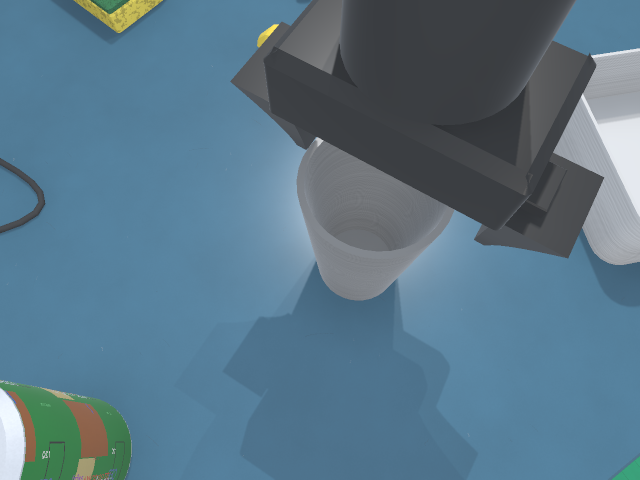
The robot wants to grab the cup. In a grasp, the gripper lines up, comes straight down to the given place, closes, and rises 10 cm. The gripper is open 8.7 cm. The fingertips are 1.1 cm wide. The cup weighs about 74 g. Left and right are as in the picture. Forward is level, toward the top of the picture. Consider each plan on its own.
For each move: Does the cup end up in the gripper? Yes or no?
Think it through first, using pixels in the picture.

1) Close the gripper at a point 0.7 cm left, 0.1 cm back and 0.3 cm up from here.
Open fingertips: [297, 140] and [465, 229]
Their height above the table: 11.6 cm
Way in: clear.
Between the pads: nothing. They close 0.6 cm short of it.
Answer: No

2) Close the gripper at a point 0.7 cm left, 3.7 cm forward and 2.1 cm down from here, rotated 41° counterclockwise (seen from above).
Open fingertips: [287, 153] and [448, 131]
Their height above the table: 9.3 cm
Way in: clear.
The fingers overlap it by 1.8 cm from their tips.
They meet a corner or a slope.
That's too steep for friction to hold.
Answer: No
